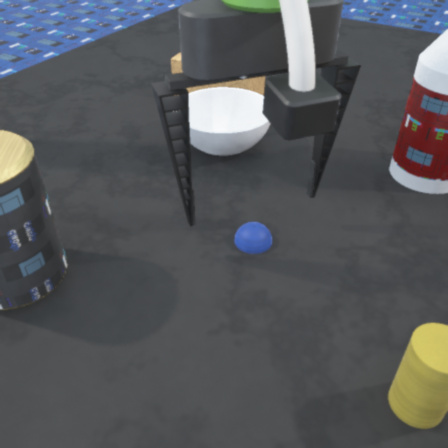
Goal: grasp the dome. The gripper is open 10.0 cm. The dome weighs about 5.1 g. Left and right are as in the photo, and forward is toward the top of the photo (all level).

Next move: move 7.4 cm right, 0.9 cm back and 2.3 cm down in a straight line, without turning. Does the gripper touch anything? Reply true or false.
false
